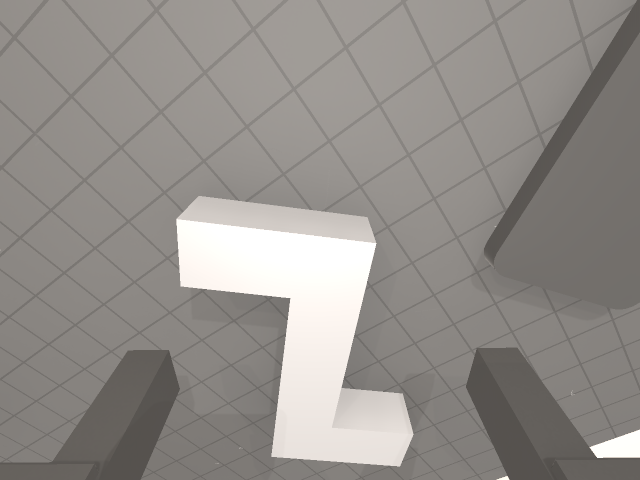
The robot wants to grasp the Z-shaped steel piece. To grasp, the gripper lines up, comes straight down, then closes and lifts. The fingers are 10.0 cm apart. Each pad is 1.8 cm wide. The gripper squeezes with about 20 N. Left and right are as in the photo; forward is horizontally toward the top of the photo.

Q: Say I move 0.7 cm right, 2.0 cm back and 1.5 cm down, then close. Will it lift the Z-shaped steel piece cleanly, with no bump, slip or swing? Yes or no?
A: Yes

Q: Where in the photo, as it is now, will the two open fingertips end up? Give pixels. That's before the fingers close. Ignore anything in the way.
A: (217, 374) and (462, 372)

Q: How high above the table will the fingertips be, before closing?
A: 1.4 cm
